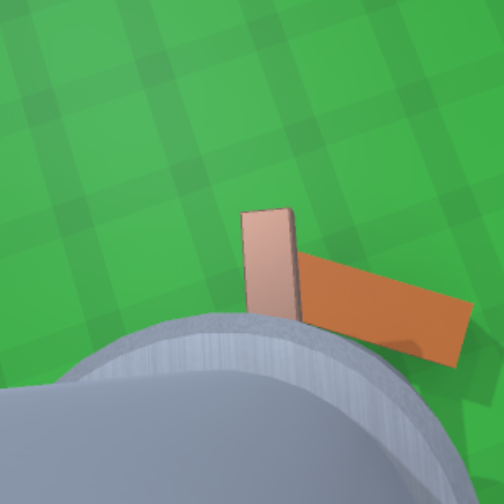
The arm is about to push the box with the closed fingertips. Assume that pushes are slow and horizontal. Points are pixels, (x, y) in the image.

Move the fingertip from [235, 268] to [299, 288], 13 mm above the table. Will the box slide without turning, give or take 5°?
Yes.
